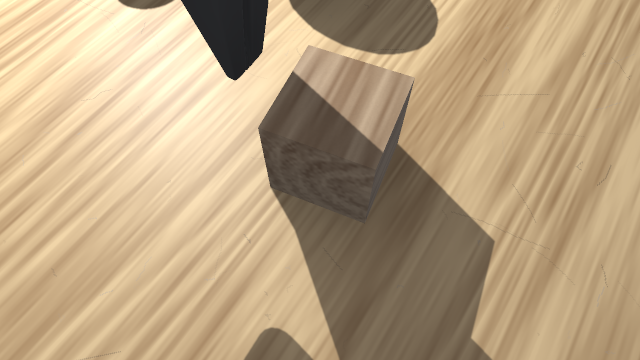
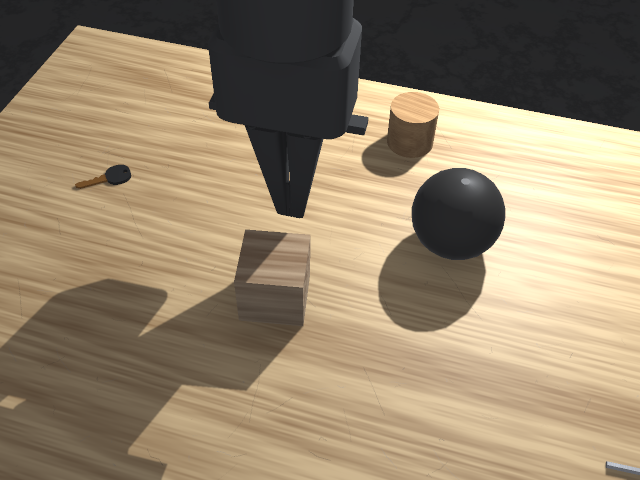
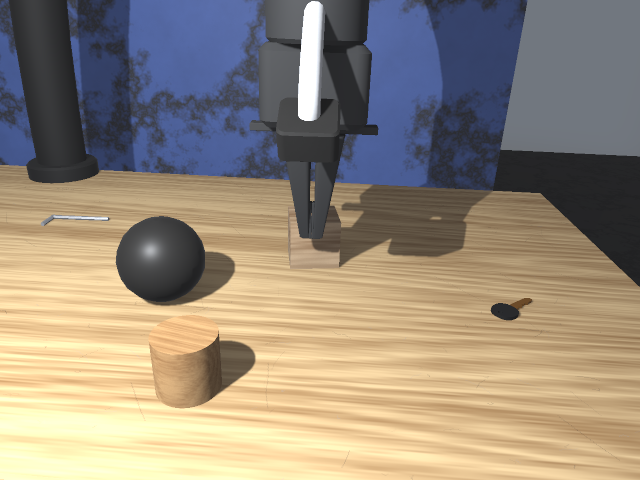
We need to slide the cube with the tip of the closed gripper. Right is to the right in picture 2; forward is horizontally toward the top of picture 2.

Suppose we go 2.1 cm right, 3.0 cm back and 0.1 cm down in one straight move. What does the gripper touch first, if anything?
The cube
